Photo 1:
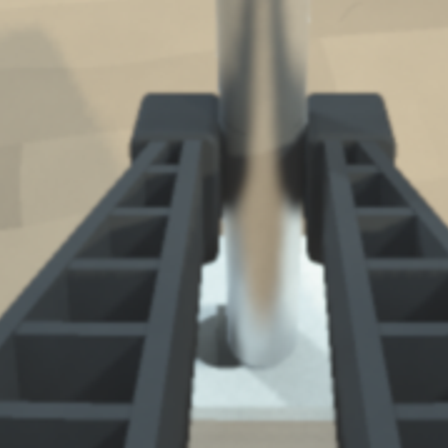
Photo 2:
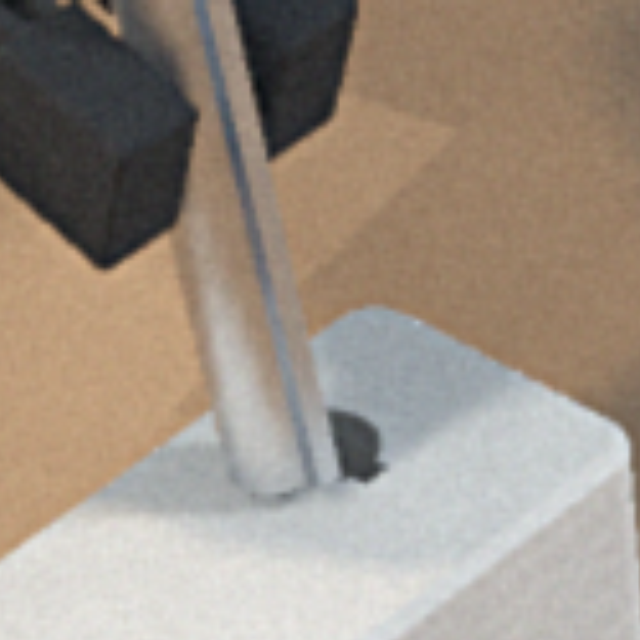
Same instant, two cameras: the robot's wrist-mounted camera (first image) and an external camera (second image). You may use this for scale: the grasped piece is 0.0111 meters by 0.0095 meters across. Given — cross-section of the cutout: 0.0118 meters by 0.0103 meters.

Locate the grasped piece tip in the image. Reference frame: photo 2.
[281, 467]
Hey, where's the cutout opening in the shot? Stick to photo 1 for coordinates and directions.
[226, 340]
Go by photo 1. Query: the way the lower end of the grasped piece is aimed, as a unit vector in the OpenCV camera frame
[0.00, 0.65, 0.76]
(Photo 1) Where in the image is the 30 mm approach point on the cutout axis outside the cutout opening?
[223, 182]
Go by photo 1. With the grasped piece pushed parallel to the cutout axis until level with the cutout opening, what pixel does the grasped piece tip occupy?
[262, 342]
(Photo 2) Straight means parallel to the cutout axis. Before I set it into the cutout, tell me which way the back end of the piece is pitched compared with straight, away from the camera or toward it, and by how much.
Away from the camera by 5.4°
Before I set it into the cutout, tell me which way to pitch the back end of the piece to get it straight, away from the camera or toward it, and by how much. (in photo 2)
Toward the camera by 5.4°
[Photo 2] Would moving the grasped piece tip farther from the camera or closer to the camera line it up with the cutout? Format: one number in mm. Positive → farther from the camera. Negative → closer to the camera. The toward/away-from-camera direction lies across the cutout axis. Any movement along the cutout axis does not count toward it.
3.1
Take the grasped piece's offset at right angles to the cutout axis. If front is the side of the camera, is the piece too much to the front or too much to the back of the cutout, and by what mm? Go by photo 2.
Too much to the front, 3.1 mm.
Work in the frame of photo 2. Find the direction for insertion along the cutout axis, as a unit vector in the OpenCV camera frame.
[0.01, 0.64, 0.77]
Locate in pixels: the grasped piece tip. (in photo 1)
[262, 339]
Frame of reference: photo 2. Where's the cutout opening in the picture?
[323, 446]
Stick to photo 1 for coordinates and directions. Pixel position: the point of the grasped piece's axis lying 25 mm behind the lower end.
[262, 228]
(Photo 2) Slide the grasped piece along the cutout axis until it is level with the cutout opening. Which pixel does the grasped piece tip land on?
[282, 473]
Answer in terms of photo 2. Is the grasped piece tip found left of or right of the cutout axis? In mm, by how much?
3.9 mm left
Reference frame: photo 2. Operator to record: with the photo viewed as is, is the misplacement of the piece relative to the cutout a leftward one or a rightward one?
Leftward
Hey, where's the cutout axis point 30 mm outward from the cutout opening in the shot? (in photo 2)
[284, 165]
